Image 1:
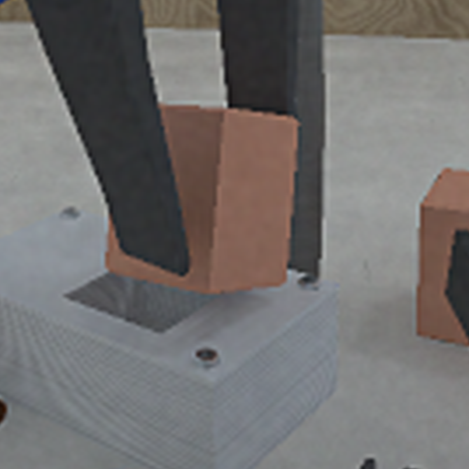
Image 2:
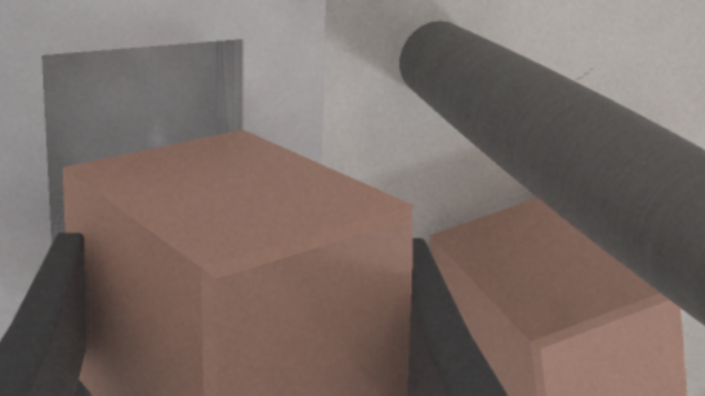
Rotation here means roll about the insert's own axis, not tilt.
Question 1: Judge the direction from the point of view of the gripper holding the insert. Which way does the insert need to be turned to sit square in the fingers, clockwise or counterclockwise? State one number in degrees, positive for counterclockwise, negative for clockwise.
-2

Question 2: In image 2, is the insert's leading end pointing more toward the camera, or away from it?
Away

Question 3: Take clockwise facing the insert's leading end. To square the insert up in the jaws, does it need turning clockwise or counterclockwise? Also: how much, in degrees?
2 degrees counterclockwise
